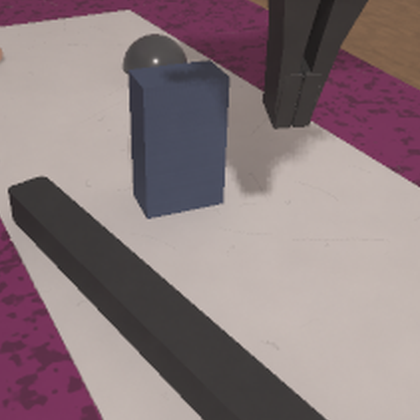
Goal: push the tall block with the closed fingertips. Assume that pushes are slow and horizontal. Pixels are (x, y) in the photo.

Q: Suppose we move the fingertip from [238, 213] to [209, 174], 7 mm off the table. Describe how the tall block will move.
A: It slides, and turns counterclockwise by about 50° (seen from above).
